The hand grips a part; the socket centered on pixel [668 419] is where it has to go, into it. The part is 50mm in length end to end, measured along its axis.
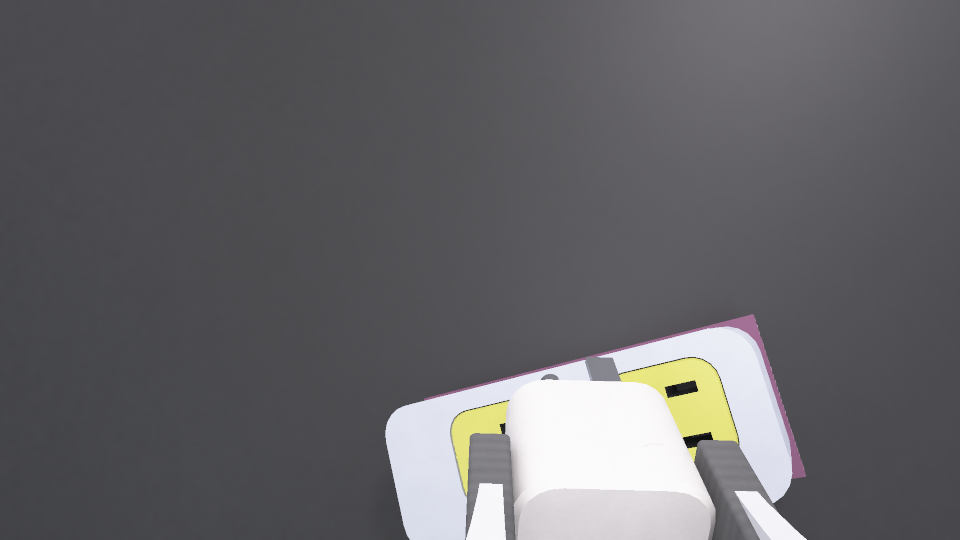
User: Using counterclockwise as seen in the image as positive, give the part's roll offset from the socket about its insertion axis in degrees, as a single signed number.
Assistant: -23
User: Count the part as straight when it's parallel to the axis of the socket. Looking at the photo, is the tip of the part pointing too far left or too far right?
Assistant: It's pointing too far left.
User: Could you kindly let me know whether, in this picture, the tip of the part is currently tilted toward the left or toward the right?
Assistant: The tip is tilted toward the left.
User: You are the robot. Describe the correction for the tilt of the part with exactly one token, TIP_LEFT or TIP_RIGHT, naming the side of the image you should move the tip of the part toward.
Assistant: TIP_RIGHT
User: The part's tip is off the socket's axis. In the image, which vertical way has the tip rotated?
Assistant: Up
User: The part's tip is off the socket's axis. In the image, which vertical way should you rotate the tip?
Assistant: Down
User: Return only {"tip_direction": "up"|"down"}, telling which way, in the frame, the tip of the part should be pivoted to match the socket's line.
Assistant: {"tip_direction": "down"}
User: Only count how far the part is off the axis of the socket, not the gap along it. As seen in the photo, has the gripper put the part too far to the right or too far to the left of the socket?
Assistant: It has put it too far to the left.
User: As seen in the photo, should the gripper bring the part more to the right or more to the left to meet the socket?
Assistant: It should bring it more to the right.
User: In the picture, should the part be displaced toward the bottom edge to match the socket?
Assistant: Yes
